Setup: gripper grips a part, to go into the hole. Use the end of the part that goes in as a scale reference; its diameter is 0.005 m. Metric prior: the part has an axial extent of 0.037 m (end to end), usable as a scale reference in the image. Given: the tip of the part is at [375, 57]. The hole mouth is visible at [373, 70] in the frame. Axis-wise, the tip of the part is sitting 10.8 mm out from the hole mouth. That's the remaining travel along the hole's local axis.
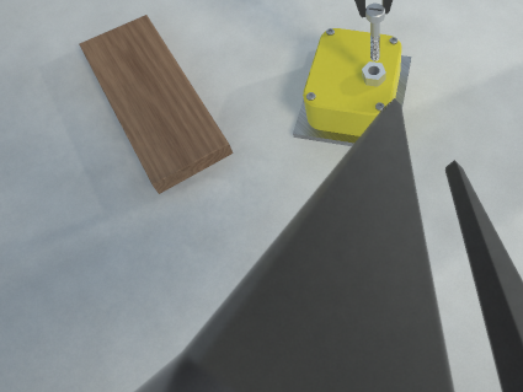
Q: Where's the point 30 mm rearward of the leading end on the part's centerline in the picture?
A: [375, 19]
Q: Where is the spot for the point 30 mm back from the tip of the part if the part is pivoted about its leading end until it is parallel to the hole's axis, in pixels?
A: [375, 19]
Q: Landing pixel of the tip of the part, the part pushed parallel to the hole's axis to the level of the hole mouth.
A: [374, 70]
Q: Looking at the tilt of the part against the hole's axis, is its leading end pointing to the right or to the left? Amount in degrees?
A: 0°
